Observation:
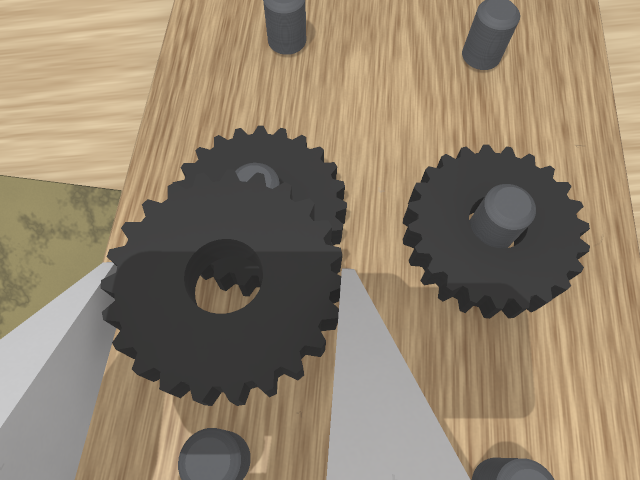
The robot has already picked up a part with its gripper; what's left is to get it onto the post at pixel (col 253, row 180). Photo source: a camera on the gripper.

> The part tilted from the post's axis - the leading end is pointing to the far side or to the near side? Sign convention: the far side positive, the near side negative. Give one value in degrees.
0.0

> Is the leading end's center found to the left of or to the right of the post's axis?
Left

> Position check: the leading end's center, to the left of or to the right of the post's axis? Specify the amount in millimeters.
13.1 mm left

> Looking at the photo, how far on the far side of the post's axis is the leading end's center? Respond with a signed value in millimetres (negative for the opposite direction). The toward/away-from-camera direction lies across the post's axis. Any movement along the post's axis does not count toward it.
-28.9

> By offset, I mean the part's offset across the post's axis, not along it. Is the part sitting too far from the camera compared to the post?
No

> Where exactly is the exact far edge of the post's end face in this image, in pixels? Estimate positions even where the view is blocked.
(248, 166)

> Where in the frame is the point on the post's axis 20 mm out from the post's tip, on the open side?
(243, 137)

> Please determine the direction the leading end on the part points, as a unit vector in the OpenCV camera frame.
[-0.01, 0.39, 0.92]

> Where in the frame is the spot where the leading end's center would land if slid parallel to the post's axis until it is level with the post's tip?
(235, 297)
